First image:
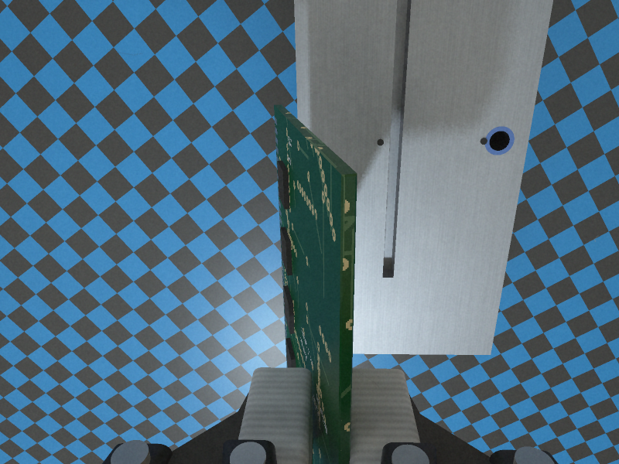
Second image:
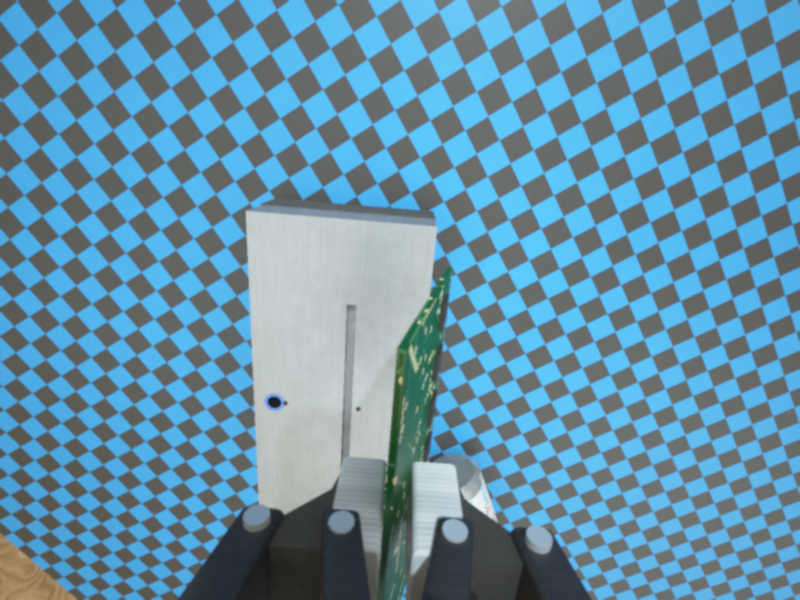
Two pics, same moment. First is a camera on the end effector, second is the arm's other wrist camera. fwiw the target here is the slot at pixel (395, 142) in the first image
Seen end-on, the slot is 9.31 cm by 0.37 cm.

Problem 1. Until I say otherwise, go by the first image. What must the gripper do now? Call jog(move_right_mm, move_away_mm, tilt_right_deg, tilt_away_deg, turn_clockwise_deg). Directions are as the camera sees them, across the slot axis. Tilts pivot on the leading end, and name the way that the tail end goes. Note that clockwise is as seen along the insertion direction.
jog(34.2, -25.3, -13, -2, 0)
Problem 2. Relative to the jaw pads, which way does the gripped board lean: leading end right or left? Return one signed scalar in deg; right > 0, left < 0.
-13
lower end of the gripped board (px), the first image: (286, 293)
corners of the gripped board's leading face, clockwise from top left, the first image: (274, 115), (281, 115), (295, 422), (289, 423)
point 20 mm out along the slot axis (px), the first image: (406, 157)
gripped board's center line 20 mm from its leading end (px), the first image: (300, 343)
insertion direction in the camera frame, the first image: [0.04, -0.39, 0.92]
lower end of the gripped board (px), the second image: (432, 409)
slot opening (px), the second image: (347, 407)
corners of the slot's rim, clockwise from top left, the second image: (346, 304), (356, 305), (347, 494), (339, 493)
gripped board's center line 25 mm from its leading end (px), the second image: (415, 462)
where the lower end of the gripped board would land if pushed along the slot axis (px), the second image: (427, 351)
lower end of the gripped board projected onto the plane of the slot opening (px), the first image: (296, 231)
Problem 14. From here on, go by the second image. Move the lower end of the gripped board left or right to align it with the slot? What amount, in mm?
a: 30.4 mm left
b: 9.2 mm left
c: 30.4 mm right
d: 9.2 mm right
a
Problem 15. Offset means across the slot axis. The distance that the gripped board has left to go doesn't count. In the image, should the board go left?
Yes
